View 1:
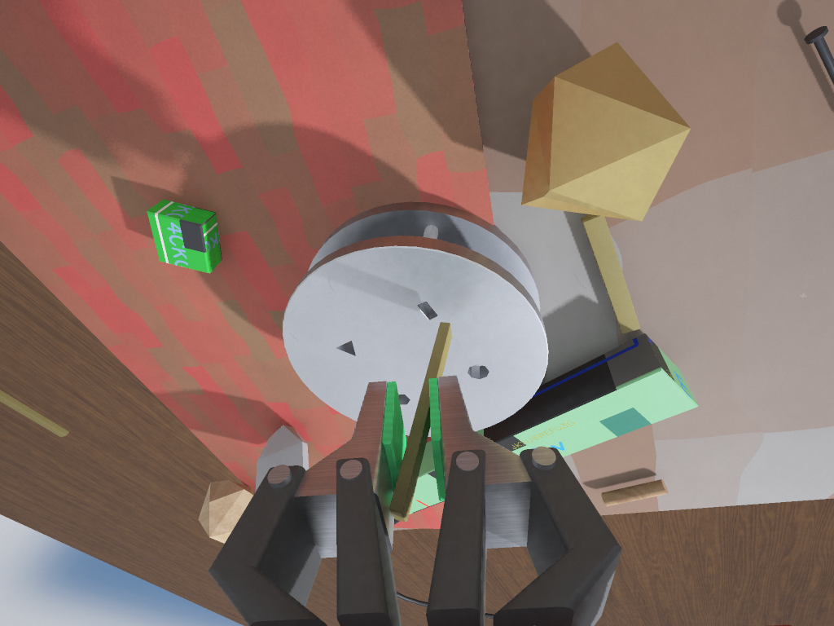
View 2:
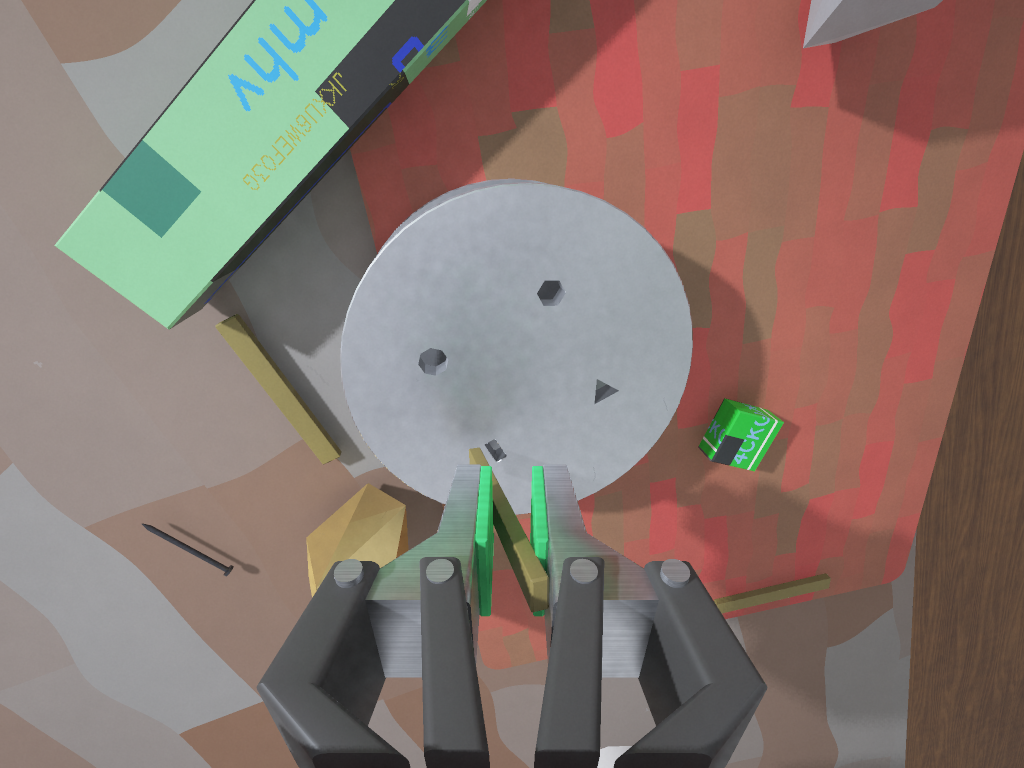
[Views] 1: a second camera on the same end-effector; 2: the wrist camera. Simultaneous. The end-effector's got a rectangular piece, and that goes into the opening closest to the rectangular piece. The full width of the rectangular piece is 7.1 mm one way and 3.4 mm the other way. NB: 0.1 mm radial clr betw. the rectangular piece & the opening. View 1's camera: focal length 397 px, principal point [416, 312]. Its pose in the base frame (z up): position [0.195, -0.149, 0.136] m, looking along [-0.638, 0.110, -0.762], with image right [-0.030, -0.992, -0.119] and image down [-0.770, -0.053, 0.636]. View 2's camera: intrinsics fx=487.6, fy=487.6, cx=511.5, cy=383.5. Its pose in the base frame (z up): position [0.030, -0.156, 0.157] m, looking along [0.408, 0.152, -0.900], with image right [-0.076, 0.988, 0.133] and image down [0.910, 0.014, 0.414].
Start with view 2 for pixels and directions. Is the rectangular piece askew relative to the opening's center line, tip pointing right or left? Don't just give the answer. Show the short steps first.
Tip at [474, 458]
50 mm back along its center line: [526, 567]
If it were straight, that would be at [491, 600]
The difference has a component of 39.9 px right
At about 5.17 px/mm, that's 39.9 / 5.17 = 7.7 mm
Its back end leans asin(7.7 / 50) = 9° that way, so its tip points left
Answer: left
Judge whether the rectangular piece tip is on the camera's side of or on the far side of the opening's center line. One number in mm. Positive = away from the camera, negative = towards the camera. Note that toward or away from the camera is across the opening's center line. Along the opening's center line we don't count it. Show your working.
View 2: tip at [474, 458], opening at [495, 451]
View 1: tip at [446, 328], opening at [427, 311]
Let g be the gap along the axis, d the offset away from view 2's camera, and s the offset to the right in view 2
s ≈ -6.4 mm
In view 2 it looks 1.0 mm out along the axis: 0.54 g + 0.84 d + 0.03 s = 1.0
In view 1 it looks 4.8 mm out along the axis: 0.64 g - 0.73 d + 0.24 s = 4.8
Solving: g = 6.6 mm, d = -2.9 mm
Answer: -2.9
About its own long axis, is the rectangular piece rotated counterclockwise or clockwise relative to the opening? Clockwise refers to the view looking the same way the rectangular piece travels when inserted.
clockwise
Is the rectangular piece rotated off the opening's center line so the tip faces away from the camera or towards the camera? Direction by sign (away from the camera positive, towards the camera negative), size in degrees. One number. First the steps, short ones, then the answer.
Tip at [474, 458]
50 mm back along its center line: [526, 567]
If it were straight, that would be at [491, 600]
The difference has a component of 22.2 px towards the camera
At about 3.76 px/mm, that's 22.2 / 3.76 = 5.9 mm
Its back end leans asin(5.9 / 50) = 7° that way, so its tip points away from the camera
Answer: 7
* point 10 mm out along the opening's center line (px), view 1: [424, 330]
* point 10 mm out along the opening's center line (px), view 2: [499, 469]
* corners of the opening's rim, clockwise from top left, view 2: [484, 445], [494, 439], [506, 456], [496, 462]
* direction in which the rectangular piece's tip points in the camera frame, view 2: [-0.27, -0.28, 0.92]
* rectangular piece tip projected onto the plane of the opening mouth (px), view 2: [473, 446]
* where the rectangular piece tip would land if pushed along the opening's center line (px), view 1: [447, 315]
